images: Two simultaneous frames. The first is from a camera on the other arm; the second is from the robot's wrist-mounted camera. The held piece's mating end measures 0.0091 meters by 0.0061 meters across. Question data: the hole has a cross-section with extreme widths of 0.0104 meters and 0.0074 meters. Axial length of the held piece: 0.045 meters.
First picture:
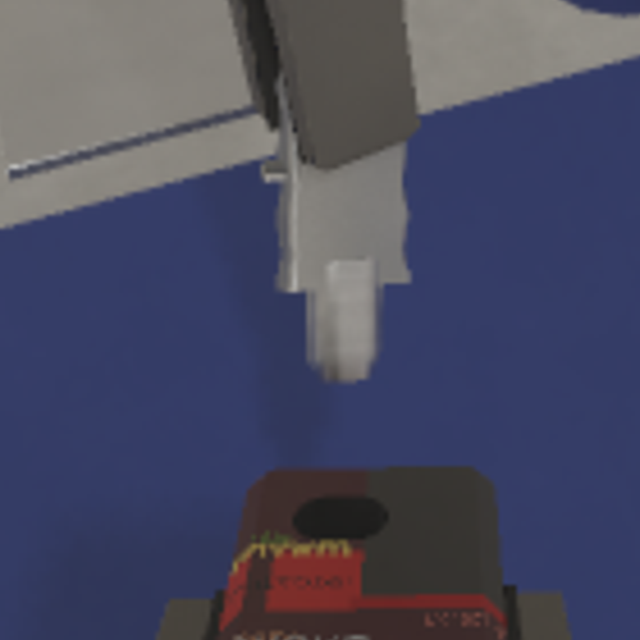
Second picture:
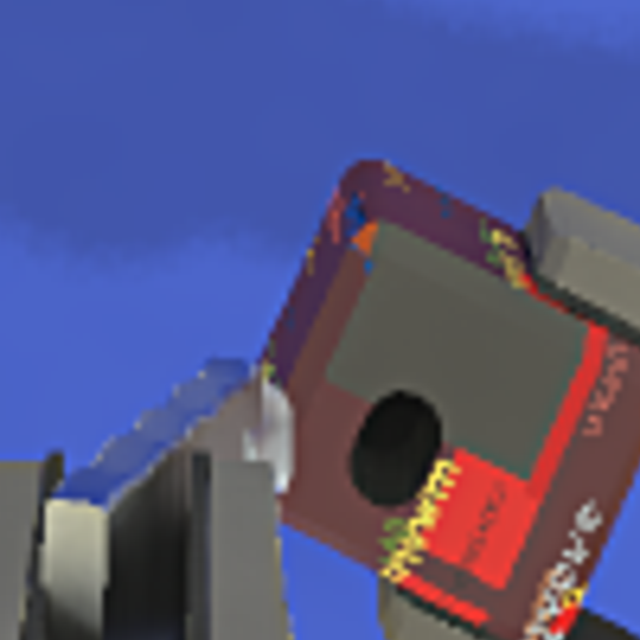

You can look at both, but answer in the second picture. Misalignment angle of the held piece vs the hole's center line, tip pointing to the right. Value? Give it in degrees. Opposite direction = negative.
17

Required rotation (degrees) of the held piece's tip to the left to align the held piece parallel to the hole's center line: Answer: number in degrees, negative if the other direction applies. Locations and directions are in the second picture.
17

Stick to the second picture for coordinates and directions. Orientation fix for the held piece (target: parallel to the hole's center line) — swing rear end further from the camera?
Yes

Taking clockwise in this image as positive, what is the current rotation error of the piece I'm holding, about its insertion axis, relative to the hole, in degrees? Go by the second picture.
-26°

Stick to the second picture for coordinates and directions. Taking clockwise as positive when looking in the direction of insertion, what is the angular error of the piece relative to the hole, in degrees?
-26°

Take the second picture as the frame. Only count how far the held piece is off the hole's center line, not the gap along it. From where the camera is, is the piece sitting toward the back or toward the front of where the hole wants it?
front

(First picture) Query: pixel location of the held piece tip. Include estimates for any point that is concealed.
(344, 378)

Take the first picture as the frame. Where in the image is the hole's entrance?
(340, 517)

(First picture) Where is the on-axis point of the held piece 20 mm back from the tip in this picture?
(342, 197)

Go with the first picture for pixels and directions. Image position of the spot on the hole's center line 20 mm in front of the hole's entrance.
(334, 341)

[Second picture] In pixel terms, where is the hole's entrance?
(395, 449)

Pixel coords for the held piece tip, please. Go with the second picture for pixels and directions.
(268, 428)

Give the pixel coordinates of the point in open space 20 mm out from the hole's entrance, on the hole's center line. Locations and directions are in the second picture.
(414, 572)

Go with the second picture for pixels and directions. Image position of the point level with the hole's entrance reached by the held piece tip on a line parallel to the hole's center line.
(267, 384)

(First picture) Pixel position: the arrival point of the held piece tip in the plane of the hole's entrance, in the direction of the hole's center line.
(346, 445)

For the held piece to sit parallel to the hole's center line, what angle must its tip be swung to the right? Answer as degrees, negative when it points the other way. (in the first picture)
2
